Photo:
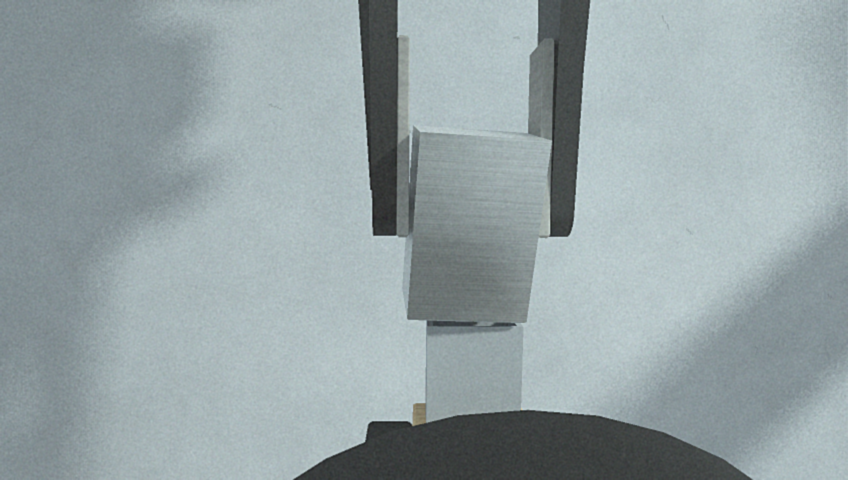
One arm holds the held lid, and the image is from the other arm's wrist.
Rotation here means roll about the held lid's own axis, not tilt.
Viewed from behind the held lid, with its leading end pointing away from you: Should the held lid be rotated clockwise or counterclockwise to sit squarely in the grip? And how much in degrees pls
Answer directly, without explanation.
clockwise, 3.2 degrees
